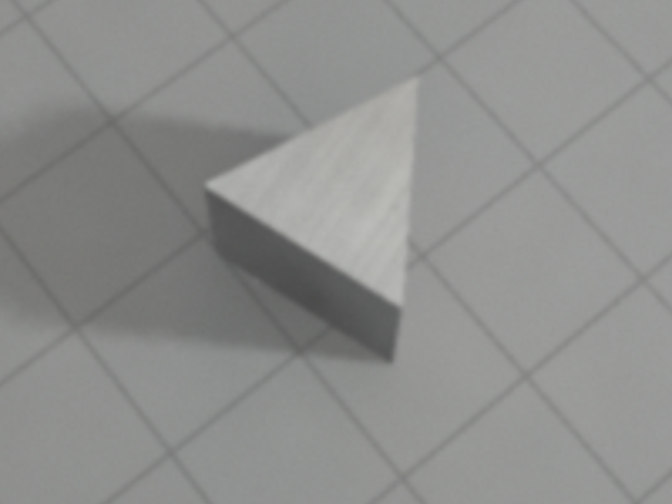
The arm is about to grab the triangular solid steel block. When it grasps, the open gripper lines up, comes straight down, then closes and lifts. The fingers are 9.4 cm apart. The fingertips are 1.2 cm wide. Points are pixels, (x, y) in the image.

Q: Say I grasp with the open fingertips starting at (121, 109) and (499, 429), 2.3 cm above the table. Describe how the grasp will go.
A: It's held firmly, and lifts cleanly.
